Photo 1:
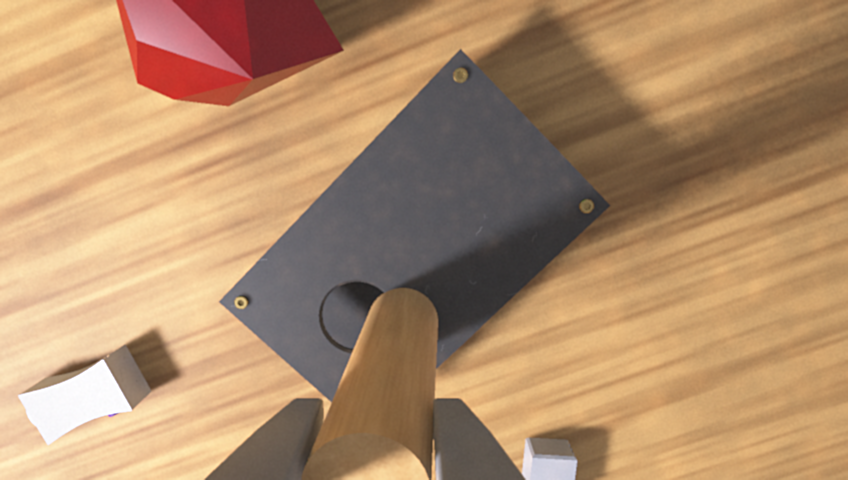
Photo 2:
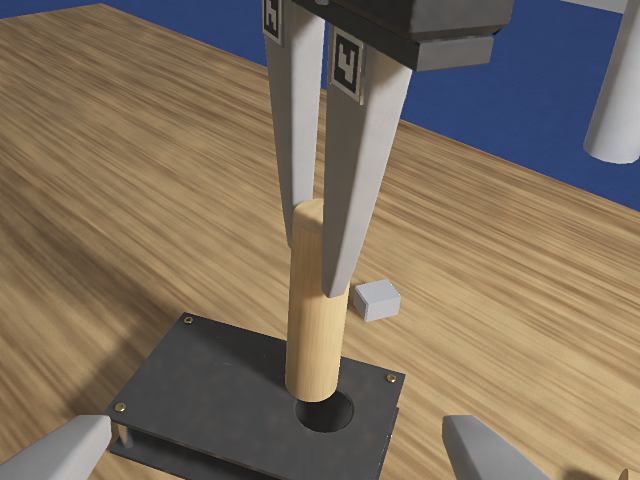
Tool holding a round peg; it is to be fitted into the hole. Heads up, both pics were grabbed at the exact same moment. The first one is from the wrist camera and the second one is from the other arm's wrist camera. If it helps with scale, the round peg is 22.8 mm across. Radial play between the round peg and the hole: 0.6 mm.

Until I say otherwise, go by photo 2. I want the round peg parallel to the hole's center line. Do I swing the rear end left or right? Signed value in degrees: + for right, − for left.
-1

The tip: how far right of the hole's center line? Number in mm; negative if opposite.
-6.2

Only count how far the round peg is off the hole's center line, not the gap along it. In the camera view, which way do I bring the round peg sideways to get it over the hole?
To the right

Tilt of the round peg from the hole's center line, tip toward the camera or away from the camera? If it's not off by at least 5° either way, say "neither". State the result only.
neither

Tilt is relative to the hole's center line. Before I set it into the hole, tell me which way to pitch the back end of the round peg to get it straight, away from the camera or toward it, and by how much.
Away from the camera by 2°

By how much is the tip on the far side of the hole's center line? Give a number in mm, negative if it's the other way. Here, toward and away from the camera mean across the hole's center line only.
13.6

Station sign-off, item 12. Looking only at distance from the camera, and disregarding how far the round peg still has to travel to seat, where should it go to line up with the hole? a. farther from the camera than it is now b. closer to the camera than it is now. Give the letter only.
b
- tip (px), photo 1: [403, 321]
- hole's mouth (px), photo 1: [357, 317]
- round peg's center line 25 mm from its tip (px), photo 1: [396, 351]
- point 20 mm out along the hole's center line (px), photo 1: [349, 340]
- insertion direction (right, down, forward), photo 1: [0.01, -0.19, 0.98]
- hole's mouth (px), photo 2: [323, 407]
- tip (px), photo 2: [311, 380]
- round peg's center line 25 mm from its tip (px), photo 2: [314, 340]
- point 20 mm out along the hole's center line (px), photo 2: [326, 374]
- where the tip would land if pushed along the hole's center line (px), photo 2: [311, 381]
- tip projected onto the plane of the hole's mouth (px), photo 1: [403, 320]

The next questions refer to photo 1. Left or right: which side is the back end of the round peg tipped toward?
Left
